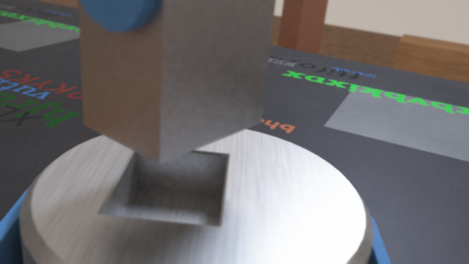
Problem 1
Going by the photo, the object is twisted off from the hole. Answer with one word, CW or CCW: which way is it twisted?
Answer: CW
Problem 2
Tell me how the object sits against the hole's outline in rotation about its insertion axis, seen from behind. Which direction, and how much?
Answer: Clockwise, 37.2 degrees
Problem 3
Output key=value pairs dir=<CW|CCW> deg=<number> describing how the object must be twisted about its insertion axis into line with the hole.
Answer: dir=CCW deg=37.2
